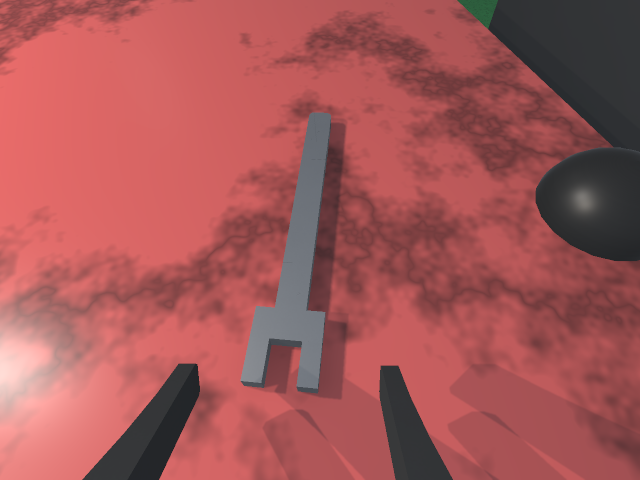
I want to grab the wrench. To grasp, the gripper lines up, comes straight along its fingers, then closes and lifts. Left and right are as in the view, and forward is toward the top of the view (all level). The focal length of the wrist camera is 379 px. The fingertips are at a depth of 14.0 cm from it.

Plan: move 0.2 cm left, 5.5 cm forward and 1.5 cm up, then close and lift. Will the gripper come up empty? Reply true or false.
true

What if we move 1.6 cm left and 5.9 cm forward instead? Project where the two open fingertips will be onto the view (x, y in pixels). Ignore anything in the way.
(187, 245) and (333, 245)

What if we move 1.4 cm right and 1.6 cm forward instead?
(242, 334) and (413, 335)
